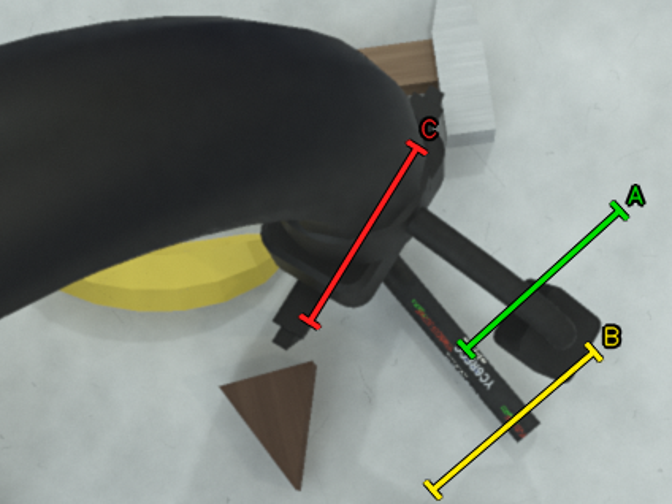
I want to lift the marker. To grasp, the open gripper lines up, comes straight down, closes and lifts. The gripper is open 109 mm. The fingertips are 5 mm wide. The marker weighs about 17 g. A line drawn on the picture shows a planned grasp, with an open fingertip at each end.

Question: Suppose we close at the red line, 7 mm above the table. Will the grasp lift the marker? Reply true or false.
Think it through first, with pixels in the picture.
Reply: Open fingertips: [309, 321] and [416, 147]
Way in: clear.
The fingers overlap it by 9 mm from their tips.
Width at the pads: 17 mm
Once gripped, the pads press on it about 10° from head-on.
Weight: about 17 g
Center of mass: [441, 329], 65 mm horizontally from the middle of where it's gripped
The pads can hold that.
Answer: true
